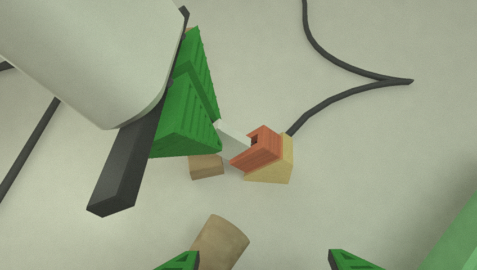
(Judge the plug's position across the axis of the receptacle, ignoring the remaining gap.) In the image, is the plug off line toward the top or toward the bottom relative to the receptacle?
Toward the bottom
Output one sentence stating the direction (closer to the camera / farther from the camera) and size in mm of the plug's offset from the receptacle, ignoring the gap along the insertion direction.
The plug is 3.2 mm closer to the camera.
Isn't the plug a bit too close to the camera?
Yes
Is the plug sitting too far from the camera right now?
No
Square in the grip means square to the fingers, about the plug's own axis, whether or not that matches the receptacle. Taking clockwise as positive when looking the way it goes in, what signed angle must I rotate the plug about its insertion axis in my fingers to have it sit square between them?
-9°
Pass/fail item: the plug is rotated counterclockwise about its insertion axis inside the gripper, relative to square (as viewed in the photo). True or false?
False
